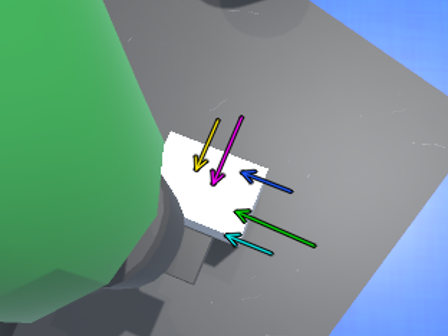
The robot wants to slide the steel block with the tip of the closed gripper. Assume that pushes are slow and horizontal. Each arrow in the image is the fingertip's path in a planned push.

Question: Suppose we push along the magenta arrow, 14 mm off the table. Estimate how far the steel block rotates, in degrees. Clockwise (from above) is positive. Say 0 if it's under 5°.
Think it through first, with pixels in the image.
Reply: The push goes from (241, 117) to (213, 183).
In the image, it goes mostly down.
The center of mass is at (206, 192). Projected to the push's height, it's at (207, 196).
The push's line passes through the center of mass.
Pushing down, through the center of mass, slides it with almost no turn.
Answer: 0
